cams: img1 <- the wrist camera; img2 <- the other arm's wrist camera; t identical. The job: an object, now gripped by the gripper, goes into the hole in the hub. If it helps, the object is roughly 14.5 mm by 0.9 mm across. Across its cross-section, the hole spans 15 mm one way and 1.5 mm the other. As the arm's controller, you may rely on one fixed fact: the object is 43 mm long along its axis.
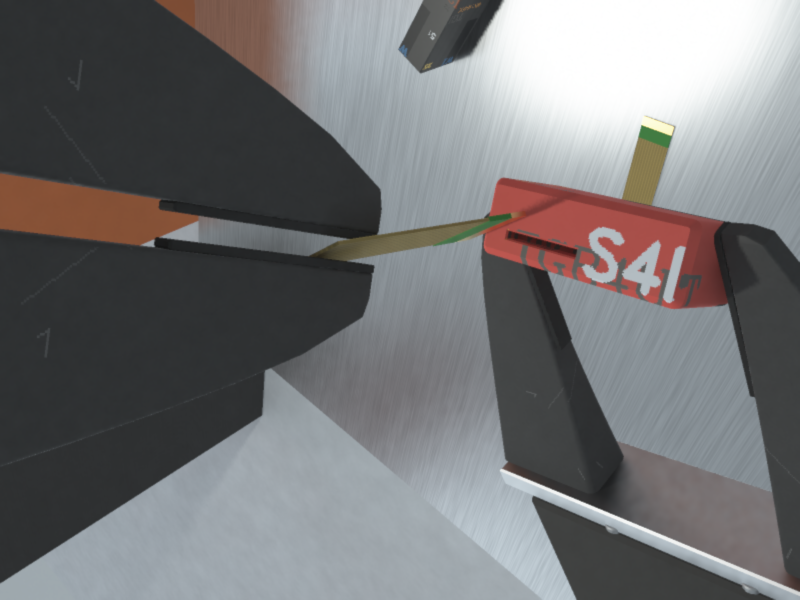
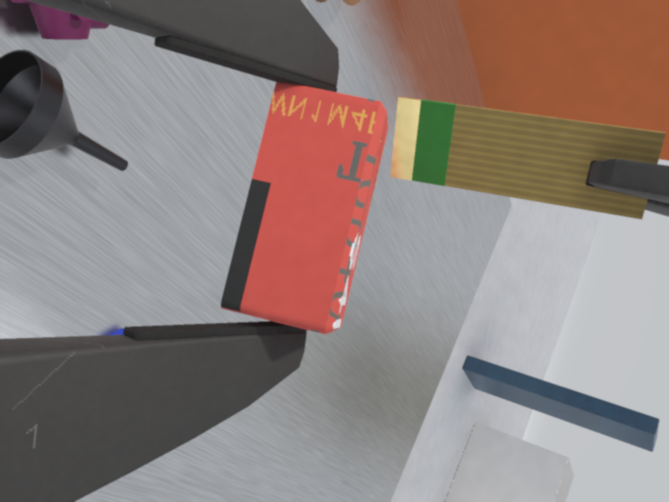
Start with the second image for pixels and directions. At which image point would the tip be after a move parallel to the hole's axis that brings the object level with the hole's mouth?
[383, 135]
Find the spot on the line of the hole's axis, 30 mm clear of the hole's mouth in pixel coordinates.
[543, 218]
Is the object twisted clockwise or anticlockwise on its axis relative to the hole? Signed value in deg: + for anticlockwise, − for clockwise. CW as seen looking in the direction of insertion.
30
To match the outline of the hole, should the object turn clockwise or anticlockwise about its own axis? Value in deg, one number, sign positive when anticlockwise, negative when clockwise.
-30
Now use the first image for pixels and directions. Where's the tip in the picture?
[496, 225]
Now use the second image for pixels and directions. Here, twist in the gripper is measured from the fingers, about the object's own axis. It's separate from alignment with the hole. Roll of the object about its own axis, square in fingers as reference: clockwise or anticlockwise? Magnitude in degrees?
anticlockwise, 22°
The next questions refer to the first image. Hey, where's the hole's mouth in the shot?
[540, 243]
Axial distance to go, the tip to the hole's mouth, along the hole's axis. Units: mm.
2.1 mm
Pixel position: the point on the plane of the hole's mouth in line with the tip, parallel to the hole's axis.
[503, 226]
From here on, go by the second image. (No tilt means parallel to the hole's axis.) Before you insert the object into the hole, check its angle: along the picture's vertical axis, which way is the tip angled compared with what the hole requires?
Down
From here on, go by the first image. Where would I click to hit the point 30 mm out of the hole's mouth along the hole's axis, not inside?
[427, 237]
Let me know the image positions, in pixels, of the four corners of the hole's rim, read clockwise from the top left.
[507, 230], [576, 249], [574, 257], [506, 238]
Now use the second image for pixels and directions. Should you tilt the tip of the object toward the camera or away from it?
toward
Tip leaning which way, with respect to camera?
Away from the camera.
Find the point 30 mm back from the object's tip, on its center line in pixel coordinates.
[570, 164]
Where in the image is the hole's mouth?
[371, 181]
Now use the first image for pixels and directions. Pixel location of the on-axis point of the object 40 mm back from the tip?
[325, 254]
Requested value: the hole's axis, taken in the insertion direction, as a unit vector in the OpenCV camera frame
[0.70, -0.02, 0.72]
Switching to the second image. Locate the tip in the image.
[394, 137]
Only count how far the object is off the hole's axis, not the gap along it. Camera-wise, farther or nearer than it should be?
Farther
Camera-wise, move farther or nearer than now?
Nearer
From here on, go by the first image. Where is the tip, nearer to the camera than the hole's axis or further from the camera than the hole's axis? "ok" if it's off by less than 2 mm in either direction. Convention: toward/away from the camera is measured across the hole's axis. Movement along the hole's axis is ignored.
further
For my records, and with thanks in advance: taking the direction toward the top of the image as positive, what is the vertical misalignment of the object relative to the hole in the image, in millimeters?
+2.7 mm
